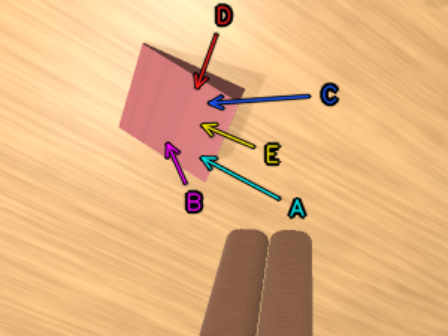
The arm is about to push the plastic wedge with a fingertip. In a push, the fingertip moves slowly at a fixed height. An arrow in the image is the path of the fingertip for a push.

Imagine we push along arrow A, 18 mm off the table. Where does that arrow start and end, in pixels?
From (278, 198) to (202, 157)

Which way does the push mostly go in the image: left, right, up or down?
left

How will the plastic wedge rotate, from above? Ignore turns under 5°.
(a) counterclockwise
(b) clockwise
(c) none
b
